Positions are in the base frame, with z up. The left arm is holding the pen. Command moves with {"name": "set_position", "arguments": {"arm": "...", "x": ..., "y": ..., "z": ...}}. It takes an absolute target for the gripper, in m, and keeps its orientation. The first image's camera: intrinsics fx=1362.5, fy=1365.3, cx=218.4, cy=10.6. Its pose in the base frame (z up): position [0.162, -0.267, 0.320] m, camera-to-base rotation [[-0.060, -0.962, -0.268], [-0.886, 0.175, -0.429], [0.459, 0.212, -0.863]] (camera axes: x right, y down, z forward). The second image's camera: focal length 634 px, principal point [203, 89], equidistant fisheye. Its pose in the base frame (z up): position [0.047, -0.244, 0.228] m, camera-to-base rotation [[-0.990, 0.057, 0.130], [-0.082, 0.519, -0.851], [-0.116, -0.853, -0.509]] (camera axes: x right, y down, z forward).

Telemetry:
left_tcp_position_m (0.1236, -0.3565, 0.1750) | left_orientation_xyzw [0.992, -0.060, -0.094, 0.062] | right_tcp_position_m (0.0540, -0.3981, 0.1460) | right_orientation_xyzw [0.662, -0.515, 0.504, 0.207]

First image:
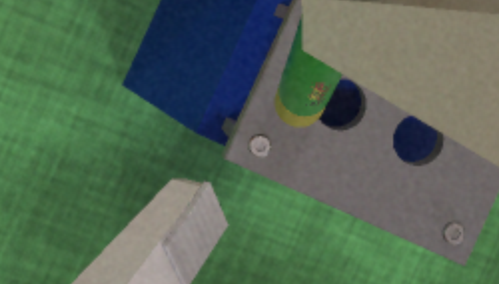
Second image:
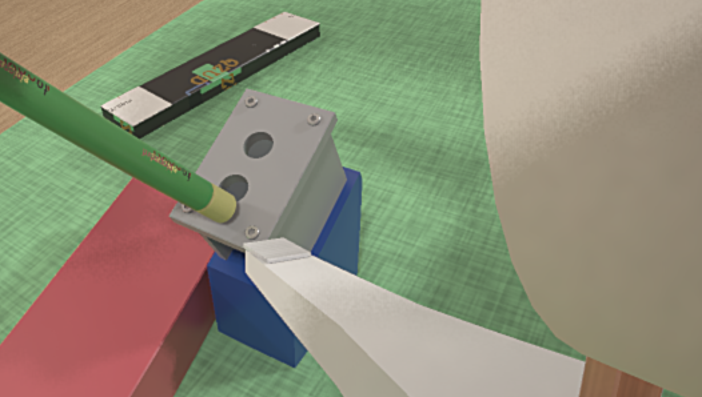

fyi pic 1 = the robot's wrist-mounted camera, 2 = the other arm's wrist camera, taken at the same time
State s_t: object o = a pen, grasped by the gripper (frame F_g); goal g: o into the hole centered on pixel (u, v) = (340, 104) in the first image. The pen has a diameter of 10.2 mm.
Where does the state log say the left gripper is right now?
(0.1236, -0.3565, 0.1750)

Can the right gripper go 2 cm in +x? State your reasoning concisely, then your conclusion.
Now at (0.0540, -0.3981, 0.1460)
Move by (0.0200, 0.0000, 0.0000)
x: 0.0540 + 0.0200 = 0.0740
y: -0.3981 + 0.0000 = -0.3981
z: 0.1460 + 0.0000 = 0.1460
Answer: {"name": "set_position", "arguments": {"arm": "right", "x": 0.0740, "y": -0.3981, "z": 0.1460}}
